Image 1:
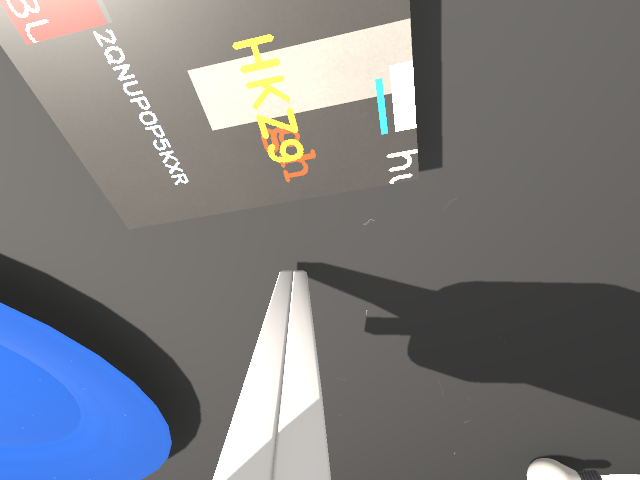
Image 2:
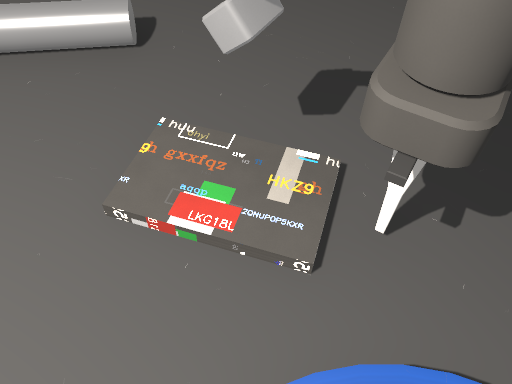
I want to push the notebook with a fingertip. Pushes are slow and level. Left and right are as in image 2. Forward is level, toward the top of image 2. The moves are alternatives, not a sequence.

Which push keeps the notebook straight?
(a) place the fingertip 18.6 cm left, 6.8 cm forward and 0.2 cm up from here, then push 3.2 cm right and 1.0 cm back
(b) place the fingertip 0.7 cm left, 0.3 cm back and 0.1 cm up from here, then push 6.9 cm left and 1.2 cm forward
(a)
